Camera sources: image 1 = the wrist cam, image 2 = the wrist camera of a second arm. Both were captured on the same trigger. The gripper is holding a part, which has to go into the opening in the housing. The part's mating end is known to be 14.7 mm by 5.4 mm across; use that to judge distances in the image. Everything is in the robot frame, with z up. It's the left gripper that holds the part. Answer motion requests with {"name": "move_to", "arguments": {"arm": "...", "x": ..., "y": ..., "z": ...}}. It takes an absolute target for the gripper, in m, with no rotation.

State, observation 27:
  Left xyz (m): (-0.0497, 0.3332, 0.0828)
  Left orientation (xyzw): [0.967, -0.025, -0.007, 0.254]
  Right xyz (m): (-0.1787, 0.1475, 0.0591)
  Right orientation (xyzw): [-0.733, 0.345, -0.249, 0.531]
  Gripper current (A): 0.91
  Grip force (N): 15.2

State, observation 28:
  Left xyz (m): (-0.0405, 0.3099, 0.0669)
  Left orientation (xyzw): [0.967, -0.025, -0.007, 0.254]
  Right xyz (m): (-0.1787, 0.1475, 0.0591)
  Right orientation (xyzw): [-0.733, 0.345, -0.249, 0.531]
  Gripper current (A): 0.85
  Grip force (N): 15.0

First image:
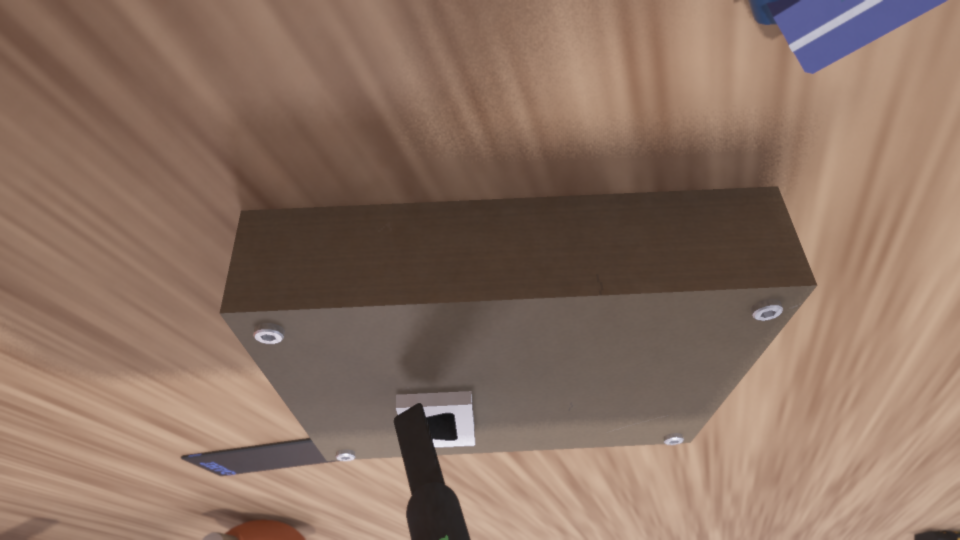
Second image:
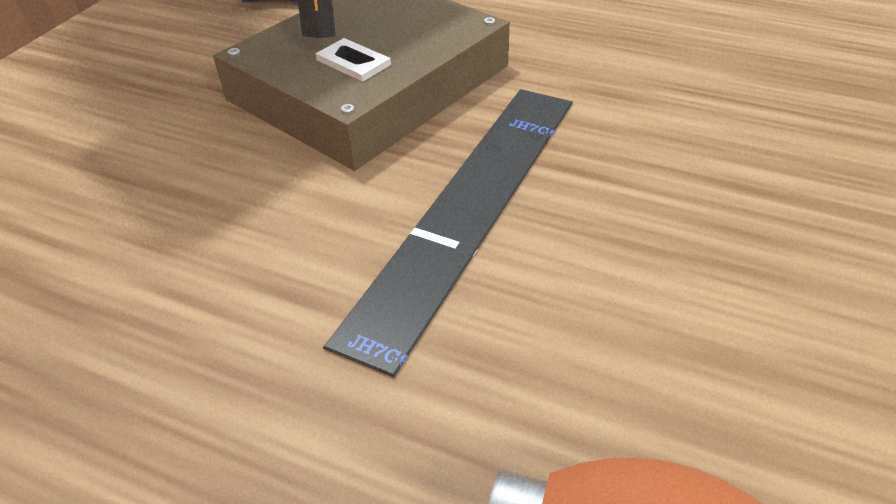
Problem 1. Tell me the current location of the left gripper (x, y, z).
(-0.0405, 0.3099, 0.0669)
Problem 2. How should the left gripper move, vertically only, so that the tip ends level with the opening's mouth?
{"name": "move_to", "arguments": {"arm": "left", "x": -0.0405, "y": 0.3099, "z": 0.0622}}
